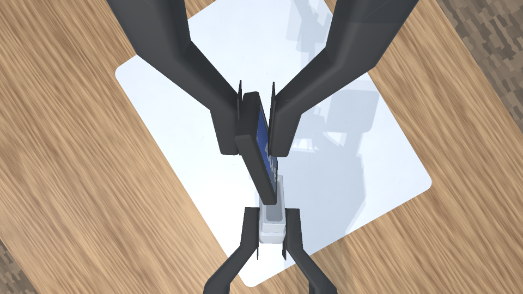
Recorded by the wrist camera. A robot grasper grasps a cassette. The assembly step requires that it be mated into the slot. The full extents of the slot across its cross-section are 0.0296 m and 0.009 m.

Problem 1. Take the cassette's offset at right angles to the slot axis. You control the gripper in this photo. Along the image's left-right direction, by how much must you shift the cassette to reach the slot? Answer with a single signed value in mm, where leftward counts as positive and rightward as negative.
-2.6 mm
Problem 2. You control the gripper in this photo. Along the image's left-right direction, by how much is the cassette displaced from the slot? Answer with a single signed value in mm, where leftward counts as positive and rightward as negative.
+2.6 mm
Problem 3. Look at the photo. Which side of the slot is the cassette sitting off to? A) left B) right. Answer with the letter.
A
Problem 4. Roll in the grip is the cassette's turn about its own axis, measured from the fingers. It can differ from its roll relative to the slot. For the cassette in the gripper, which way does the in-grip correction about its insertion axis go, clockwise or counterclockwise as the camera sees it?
counterclockwise
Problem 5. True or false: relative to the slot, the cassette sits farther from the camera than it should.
False
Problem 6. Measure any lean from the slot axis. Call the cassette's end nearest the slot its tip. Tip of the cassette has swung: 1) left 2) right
2
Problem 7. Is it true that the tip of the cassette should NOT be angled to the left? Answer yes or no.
no
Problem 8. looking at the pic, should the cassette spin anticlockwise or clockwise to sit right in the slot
anticlockwise
